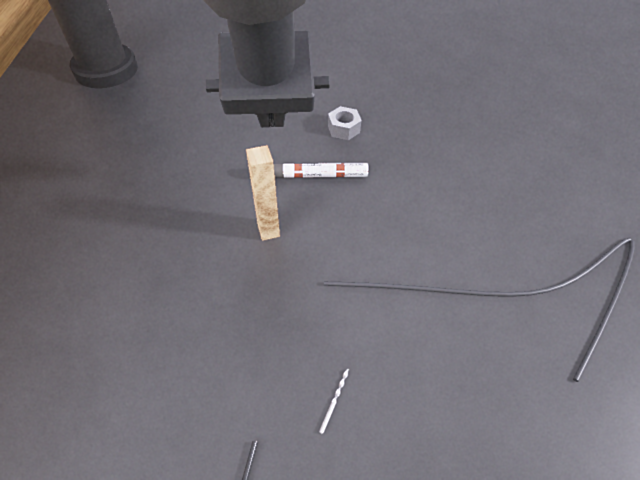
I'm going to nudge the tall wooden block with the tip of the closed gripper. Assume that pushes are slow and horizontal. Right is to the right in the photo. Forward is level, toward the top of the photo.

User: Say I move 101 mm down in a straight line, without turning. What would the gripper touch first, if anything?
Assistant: The tall wooden block
